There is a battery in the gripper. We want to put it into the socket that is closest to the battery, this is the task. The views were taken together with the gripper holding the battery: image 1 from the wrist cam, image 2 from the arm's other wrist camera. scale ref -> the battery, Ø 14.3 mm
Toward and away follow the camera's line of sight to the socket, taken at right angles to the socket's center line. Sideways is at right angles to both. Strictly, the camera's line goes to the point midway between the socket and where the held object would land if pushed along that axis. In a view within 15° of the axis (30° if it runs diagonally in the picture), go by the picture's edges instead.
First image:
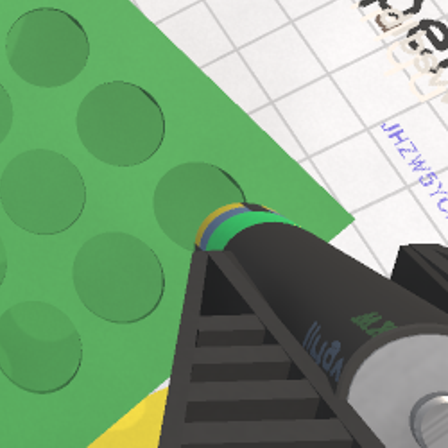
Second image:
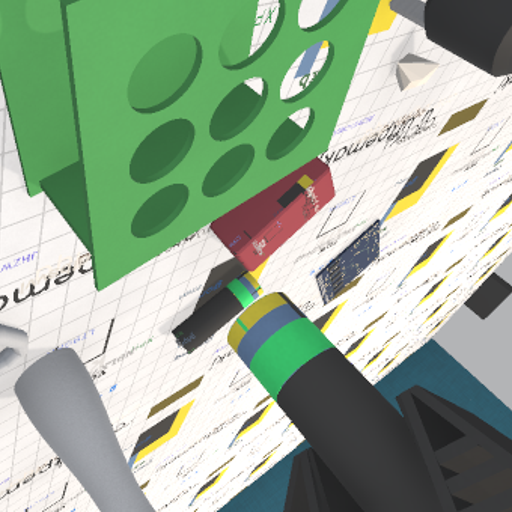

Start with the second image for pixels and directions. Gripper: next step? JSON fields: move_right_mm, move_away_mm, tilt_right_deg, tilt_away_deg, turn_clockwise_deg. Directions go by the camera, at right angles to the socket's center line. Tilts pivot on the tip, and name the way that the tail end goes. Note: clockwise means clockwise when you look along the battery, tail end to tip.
{"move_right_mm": 0.1, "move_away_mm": 4.0, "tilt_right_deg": 1, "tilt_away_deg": 6, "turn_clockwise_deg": 0}
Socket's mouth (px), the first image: (199, 206)
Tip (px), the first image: (247, 252)
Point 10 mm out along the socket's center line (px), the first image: (214, 211)
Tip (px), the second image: (255, 317)
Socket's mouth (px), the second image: (160, 211)
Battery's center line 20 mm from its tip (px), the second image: (335, 408)
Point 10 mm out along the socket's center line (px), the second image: (188, 242)
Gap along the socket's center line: 32.2 mm
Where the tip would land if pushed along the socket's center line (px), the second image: (154, 205)
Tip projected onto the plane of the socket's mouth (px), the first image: (192, 226)
